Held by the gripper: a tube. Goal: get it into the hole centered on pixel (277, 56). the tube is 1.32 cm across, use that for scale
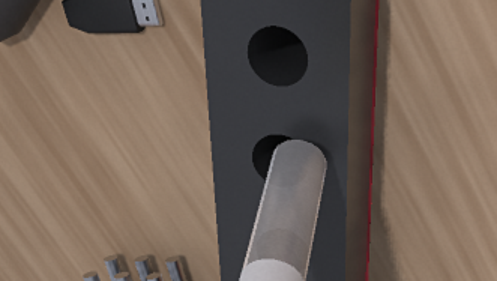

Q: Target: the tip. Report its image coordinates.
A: (300, 160)

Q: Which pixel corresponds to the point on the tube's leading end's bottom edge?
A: (303, 179)

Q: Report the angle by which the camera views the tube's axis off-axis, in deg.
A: 36.3 degrees

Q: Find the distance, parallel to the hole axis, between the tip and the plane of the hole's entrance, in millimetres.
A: 6 mm

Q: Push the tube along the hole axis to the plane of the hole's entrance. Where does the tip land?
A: (304, 151)

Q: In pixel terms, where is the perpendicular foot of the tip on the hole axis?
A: (272, 64)

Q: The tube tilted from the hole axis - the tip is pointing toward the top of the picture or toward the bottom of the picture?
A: Up

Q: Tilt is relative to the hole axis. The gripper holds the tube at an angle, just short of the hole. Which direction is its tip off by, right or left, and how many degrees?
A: Left, 2.9 degrees

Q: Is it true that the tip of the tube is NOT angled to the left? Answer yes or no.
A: no

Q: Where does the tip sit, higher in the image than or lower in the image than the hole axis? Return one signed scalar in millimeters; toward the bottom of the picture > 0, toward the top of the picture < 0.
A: 24

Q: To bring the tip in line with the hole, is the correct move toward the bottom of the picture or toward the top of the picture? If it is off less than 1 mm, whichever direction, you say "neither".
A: Up

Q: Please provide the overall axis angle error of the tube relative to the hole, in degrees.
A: 12.4 degrees
